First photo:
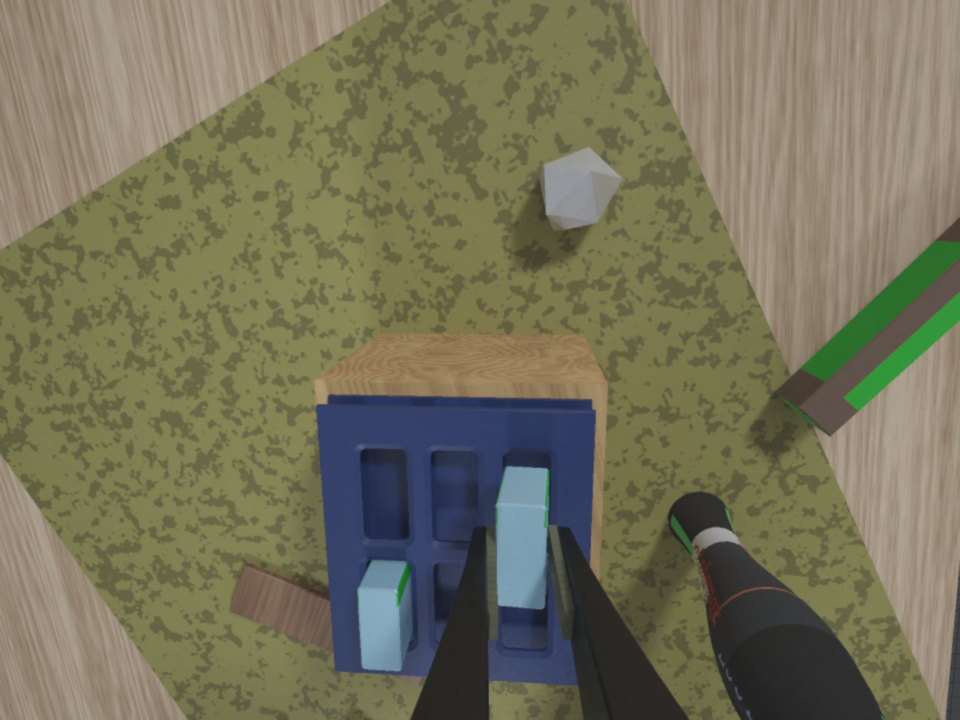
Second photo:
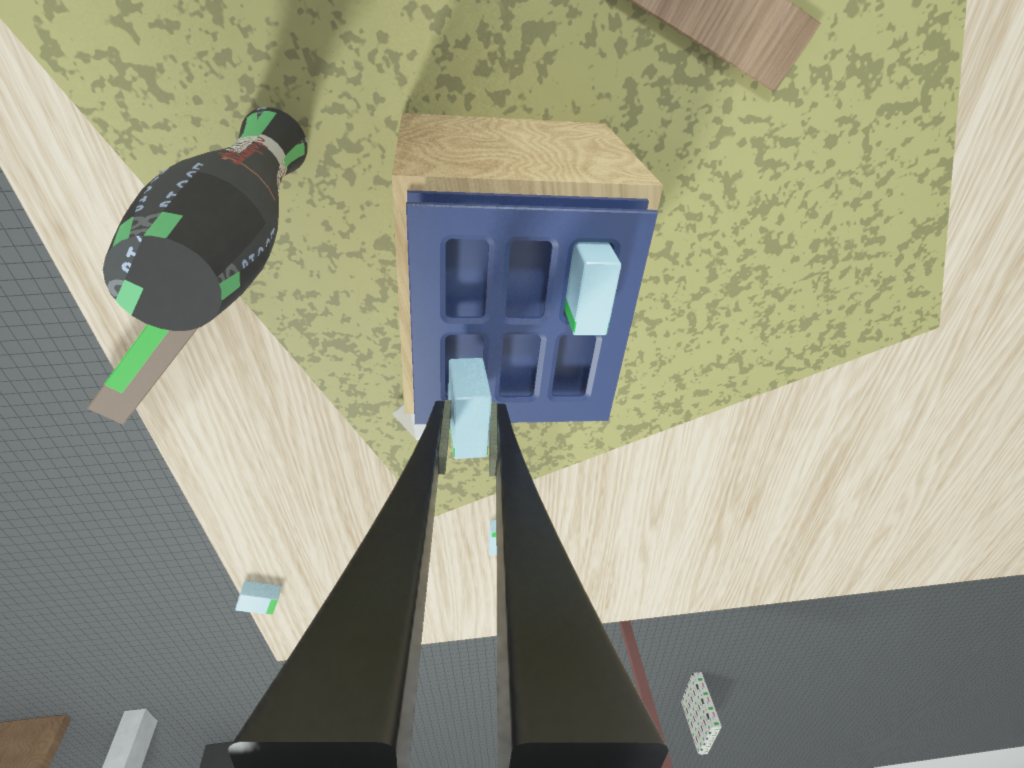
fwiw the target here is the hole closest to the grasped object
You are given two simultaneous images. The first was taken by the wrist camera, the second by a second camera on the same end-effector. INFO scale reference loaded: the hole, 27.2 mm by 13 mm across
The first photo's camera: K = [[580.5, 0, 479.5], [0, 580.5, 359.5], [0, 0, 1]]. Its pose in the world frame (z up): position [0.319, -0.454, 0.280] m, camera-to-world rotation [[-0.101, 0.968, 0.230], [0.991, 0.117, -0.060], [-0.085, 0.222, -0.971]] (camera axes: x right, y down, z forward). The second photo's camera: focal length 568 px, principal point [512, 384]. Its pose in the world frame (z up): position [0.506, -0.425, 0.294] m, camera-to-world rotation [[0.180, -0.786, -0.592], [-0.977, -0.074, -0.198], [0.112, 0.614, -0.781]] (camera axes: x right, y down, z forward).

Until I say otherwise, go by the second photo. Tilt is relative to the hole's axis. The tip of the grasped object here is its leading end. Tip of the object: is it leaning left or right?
Left.
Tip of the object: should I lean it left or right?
Right.
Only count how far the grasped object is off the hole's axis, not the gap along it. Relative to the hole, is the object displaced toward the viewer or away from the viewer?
Away from the viewer
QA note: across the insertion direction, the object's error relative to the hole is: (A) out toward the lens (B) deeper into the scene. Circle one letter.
B
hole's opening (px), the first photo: [526, 501]
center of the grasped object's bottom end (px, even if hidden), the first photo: [526, 513]
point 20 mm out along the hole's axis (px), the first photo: [525, 540]
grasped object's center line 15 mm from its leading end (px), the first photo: [521, 544]
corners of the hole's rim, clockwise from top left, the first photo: [502, 453], [551, 454], [549, 548], [501, 546]
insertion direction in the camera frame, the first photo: [0.09, -0.22, 0.97]
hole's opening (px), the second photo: [464, 369]
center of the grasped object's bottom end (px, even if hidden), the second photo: [465, 388]
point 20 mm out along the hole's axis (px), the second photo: [466, 406]
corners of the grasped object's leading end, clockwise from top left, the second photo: [450, 359], [481, 358], [478, 415], [449, 416]
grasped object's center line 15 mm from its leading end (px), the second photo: [470, 417]
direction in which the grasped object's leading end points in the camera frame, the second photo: [-0.17, -0.61, 0.77]
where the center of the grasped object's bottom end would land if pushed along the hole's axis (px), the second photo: [463, 372]
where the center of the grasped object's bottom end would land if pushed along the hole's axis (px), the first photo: [526, 497]
